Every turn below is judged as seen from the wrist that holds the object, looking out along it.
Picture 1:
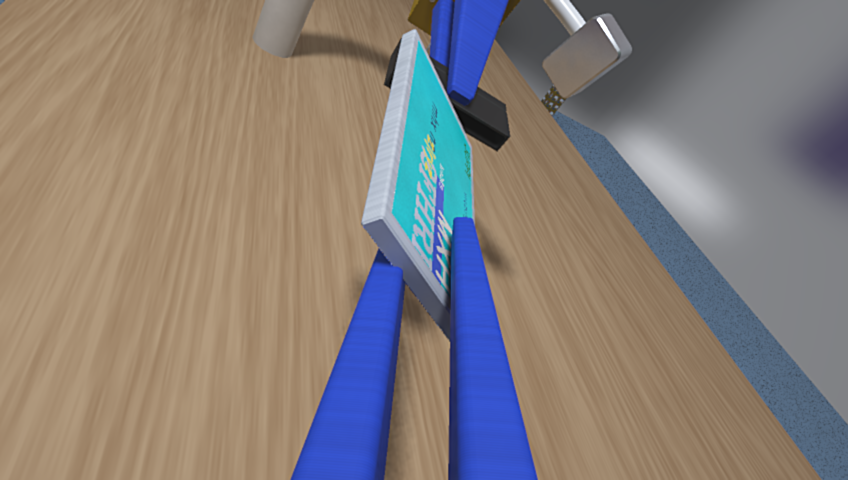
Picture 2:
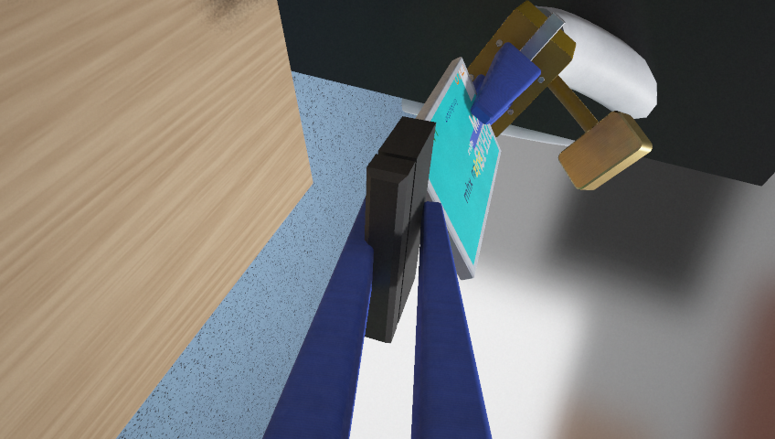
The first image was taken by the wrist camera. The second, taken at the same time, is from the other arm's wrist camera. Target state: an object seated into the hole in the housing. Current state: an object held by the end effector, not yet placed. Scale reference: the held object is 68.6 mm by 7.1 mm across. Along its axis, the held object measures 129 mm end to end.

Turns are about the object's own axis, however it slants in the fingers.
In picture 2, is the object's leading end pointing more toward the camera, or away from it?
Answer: toward

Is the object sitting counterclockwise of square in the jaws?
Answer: yes

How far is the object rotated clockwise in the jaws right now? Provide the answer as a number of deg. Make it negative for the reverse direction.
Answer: -28
